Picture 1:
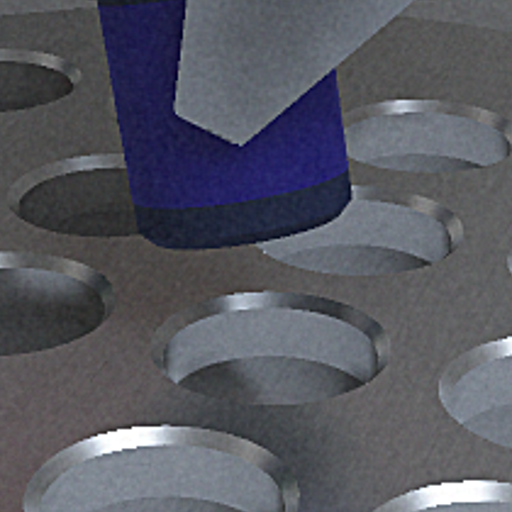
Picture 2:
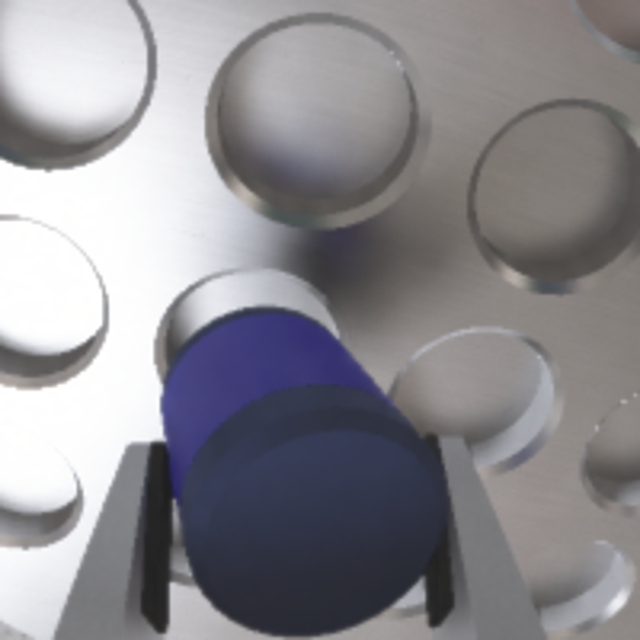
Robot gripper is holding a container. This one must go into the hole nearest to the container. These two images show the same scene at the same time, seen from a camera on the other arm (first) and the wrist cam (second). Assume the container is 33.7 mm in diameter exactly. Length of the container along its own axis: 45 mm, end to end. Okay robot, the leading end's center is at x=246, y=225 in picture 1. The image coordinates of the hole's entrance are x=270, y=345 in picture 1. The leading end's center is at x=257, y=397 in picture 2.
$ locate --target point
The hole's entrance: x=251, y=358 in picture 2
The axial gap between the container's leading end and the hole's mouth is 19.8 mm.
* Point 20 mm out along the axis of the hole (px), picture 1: x=271, y=230
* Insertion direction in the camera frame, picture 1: [0.00, 0.83, 0.56]
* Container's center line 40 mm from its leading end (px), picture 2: x=315, y=519
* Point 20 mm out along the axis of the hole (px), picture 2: x=247, y=416
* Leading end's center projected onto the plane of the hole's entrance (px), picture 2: x=260, y=340
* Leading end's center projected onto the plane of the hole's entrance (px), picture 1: x=246, y=339

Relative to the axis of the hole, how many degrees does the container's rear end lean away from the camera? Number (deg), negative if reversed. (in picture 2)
-10.9

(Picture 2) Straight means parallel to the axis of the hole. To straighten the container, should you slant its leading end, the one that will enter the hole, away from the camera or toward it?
toward

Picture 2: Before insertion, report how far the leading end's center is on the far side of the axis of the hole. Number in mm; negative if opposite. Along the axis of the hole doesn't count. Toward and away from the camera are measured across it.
-4

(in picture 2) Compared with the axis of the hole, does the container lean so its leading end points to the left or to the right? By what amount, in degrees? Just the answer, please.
Left, 11.5°

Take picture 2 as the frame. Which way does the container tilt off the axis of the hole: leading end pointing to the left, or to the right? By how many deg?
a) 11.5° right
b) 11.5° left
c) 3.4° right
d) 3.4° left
b
